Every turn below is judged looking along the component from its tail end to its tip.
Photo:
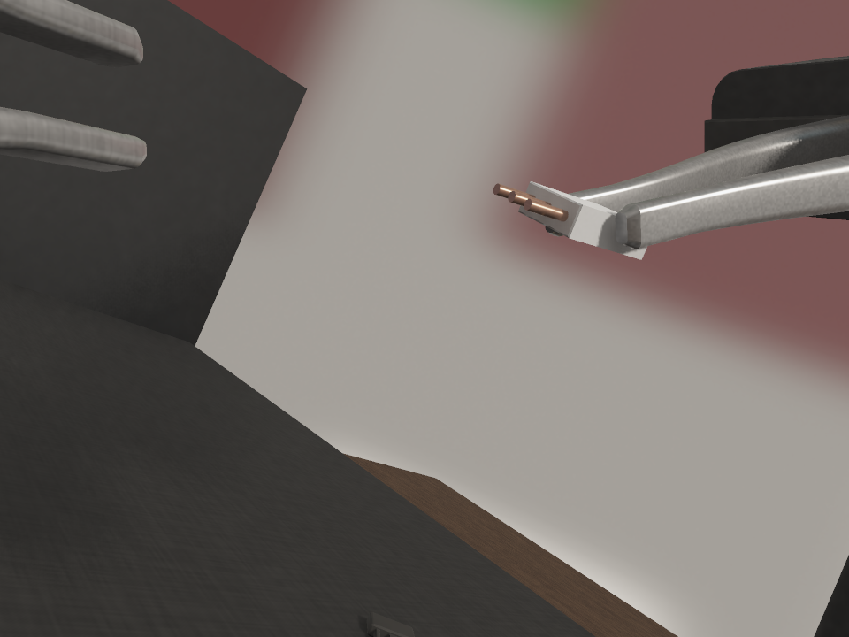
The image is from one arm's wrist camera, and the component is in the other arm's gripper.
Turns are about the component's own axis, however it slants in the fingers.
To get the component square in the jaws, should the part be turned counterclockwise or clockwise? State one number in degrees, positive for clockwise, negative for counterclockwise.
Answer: 12
